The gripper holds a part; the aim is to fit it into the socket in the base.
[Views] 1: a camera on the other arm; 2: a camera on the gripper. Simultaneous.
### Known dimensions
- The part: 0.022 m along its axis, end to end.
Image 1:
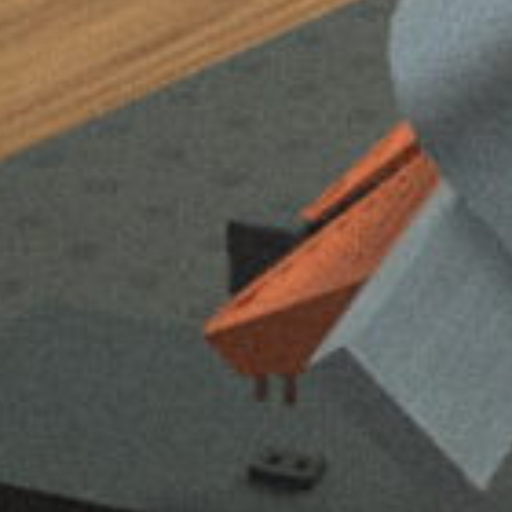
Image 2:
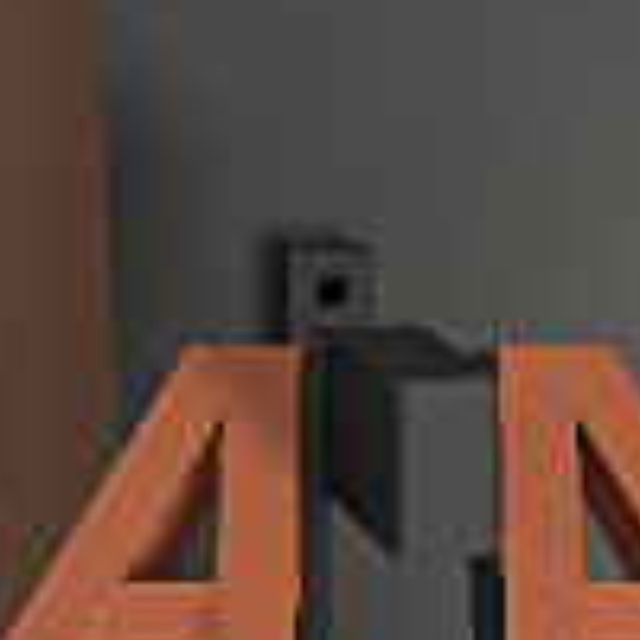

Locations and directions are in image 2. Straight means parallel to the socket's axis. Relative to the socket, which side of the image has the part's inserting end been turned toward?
Left
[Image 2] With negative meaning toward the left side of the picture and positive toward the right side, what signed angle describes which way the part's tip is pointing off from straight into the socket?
-9.6°
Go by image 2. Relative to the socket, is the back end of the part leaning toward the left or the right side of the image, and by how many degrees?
Toward the right side, 9.6 degrees
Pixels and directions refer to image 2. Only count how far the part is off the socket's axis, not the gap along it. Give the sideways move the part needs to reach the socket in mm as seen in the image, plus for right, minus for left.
+1 mm
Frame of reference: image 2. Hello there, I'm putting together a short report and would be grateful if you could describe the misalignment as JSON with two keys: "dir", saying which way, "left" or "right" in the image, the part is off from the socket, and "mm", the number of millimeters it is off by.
{"dir": "left", "mm": 1}
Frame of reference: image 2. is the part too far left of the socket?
yes
